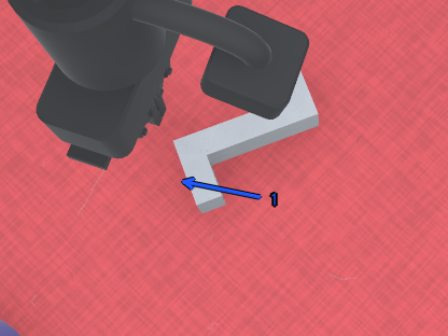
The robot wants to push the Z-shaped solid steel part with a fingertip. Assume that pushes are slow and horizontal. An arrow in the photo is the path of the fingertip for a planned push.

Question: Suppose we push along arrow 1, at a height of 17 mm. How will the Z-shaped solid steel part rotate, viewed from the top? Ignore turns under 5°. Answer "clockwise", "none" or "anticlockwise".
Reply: clockwise
